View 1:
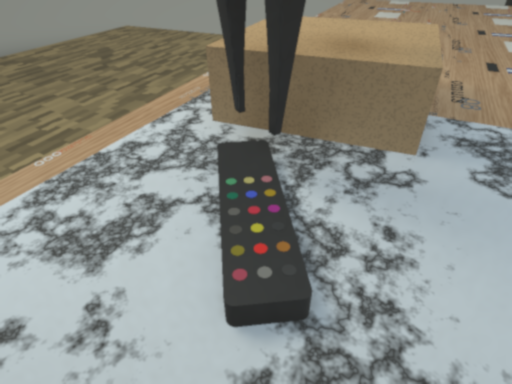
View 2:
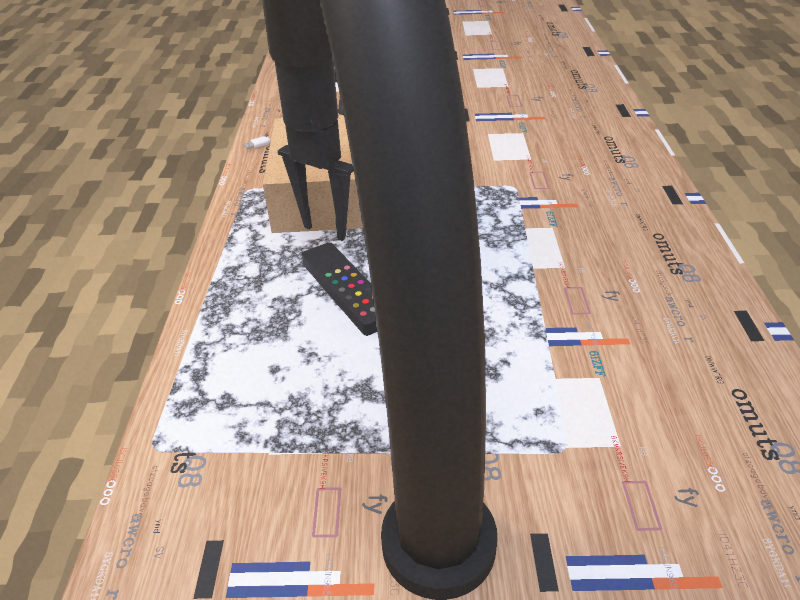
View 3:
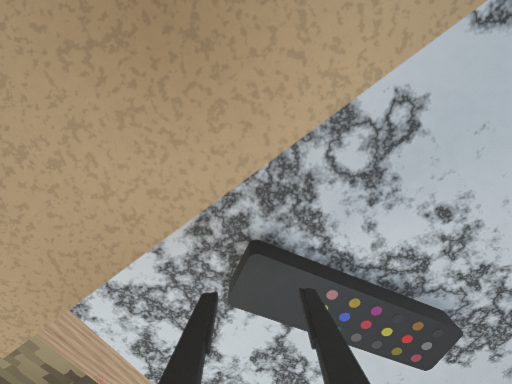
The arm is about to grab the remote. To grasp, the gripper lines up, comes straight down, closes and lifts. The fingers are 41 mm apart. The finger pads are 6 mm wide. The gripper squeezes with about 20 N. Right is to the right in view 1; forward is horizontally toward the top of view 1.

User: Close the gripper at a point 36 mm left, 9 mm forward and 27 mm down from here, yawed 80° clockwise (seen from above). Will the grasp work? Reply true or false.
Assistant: false
